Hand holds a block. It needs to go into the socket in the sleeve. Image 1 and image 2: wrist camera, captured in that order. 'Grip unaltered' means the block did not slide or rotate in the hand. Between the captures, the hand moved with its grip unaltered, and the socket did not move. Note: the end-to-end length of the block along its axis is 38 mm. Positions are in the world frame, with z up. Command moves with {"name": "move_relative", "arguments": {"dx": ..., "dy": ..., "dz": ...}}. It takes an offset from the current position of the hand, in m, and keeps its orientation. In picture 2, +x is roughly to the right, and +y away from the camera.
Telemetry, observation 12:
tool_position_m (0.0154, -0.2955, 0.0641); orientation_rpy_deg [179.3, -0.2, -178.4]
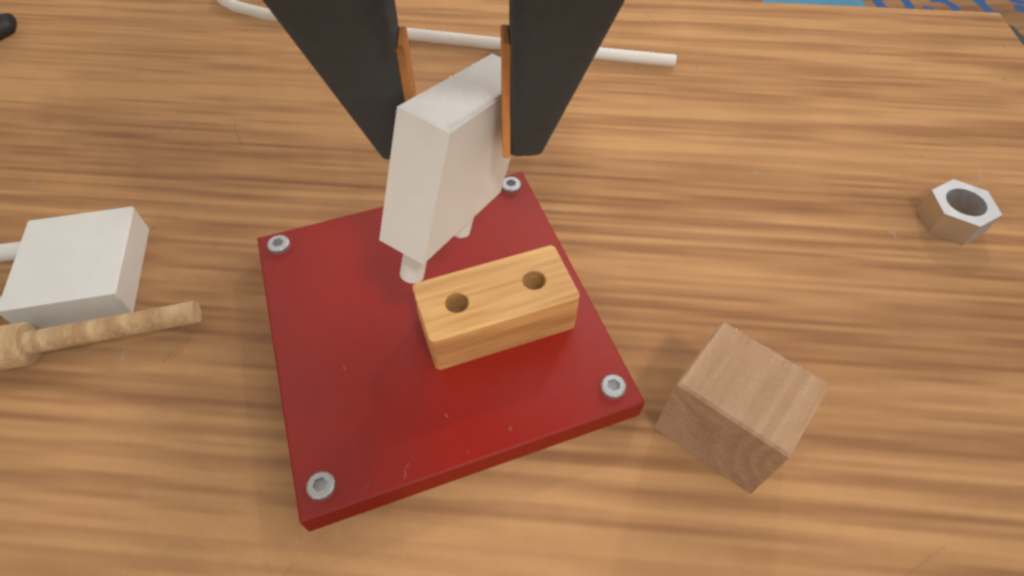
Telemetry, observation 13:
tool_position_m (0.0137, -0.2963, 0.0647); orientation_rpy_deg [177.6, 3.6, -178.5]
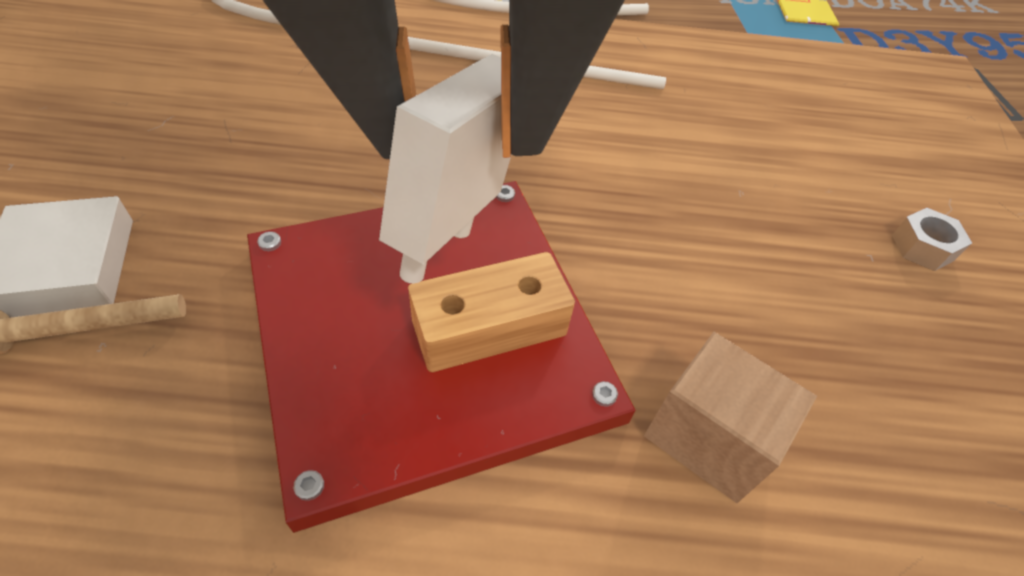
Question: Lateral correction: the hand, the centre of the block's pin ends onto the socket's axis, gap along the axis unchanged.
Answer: {"name": "move_relative", "arguments": {"dx": 0.0122, "dy": -0.0002, "dz": 0.0000}}
